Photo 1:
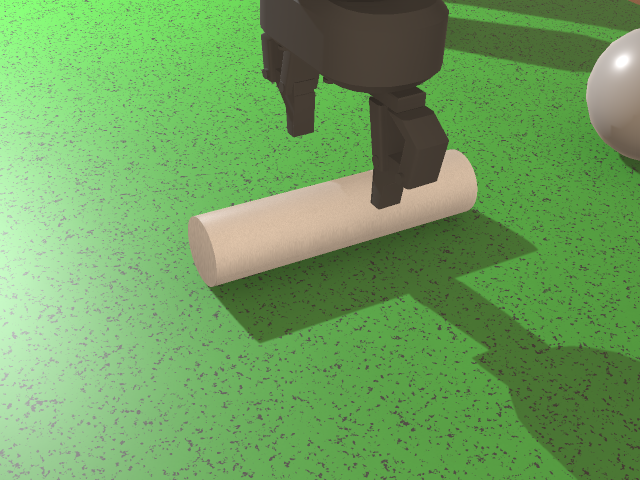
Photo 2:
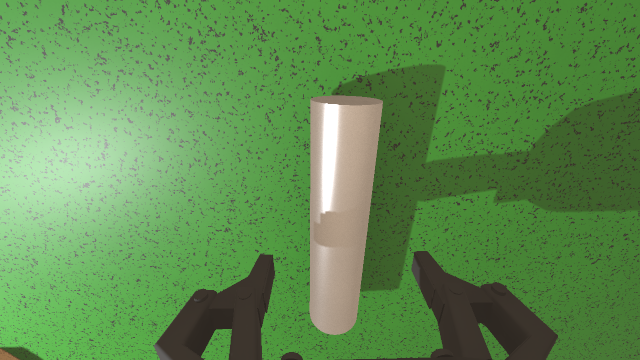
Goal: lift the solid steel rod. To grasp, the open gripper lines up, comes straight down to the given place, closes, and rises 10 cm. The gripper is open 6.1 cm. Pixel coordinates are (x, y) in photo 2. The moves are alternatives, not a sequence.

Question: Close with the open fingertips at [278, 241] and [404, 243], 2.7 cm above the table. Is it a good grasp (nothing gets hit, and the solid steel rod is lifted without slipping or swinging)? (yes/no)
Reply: no

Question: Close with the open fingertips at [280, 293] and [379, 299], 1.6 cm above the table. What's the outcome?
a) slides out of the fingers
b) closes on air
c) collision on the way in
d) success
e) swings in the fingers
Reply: e

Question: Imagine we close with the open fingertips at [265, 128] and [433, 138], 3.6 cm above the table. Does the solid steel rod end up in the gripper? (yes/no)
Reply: no

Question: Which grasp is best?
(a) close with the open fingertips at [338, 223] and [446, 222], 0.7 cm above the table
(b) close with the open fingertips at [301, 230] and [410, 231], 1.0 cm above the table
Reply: (b)

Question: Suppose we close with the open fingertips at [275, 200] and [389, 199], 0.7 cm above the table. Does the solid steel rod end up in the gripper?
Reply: Yes

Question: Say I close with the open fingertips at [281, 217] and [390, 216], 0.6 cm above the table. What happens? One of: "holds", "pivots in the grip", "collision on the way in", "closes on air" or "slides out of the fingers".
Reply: holds

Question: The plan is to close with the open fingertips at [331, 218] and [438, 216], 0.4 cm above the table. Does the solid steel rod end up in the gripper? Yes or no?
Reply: No

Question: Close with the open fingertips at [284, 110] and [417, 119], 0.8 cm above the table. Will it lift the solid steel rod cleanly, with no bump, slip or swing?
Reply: No.

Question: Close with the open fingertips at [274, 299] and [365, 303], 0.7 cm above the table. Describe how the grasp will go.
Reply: It swings in the fingers, since they grip too far from its center of mass.

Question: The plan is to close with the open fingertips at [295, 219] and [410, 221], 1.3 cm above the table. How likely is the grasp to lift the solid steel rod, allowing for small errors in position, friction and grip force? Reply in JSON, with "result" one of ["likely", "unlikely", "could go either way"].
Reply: {"result": "likely"}
